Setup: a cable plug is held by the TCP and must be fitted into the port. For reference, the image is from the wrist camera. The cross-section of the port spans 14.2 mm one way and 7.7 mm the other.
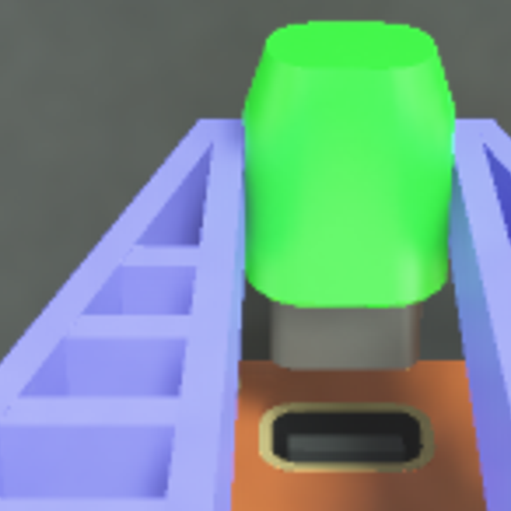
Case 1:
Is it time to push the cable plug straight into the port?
Yes. It's lined up and straight, so push it straight in.

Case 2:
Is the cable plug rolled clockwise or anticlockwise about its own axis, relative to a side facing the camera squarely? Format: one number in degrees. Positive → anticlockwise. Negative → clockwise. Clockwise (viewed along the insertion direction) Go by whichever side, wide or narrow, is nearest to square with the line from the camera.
+2

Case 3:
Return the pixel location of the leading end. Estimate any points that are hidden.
(344, 348)

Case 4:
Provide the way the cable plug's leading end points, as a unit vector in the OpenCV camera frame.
[0.00, 0.92, 0.39]

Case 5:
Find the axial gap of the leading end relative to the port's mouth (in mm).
10.0

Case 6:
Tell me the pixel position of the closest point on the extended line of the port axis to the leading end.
(347, 348)
